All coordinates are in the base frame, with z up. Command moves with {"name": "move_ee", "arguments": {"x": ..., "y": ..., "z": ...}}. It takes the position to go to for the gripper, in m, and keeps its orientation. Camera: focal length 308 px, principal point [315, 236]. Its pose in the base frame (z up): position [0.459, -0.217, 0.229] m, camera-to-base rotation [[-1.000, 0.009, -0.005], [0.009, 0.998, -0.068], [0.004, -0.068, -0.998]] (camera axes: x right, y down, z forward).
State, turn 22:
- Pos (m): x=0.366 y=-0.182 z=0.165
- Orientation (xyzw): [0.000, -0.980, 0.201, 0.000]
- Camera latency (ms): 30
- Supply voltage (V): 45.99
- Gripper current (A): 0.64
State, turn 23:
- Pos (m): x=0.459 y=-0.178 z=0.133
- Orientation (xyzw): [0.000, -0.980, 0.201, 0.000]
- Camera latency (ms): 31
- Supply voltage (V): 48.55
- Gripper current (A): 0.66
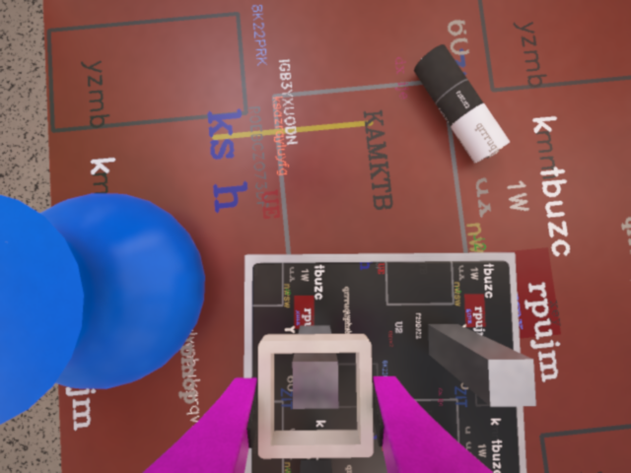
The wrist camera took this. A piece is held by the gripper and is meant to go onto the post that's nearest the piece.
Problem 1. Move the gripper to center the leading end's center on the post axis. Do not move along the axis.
{"name": "move_ee", "arguments": {"x": 0.459, "y": -0.178, "z": 0.133}}
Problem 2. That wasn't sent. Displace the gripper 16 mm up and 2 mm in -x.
{"name": "move_ee", "arguments": {"x": 0.457, "y": -0.178, "z": 0.149}}
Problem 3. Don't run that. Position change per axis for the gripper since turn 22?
x=0.093 y=0.004 z=-0.032
